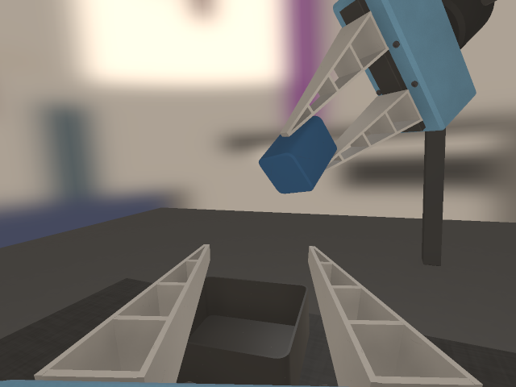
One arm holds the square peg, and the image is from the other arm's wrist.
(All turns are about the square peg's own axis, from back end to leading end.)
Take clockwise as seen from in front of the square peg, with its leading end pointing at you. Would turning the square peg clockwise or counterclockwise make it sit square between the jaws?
Counterclockwise
